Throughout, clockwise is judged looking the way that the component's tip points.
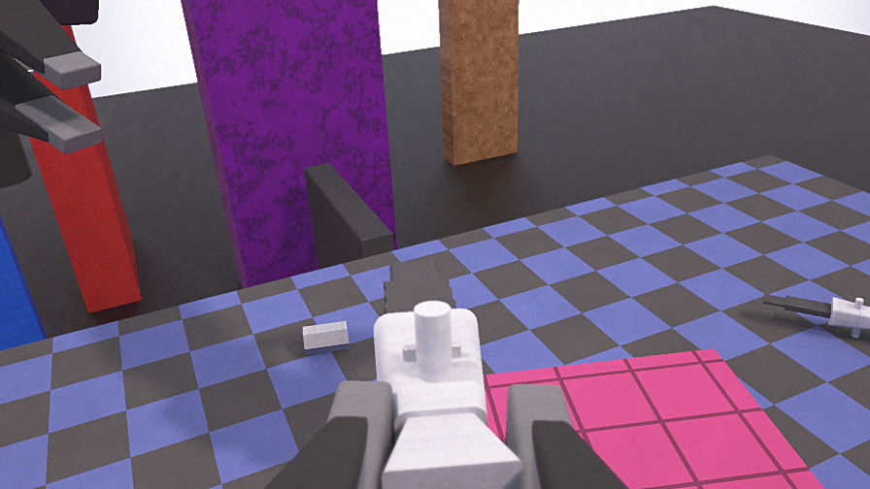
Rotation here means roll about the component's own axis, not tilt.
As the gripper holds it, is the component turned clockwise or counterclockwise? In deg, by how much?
3° counterclockwise
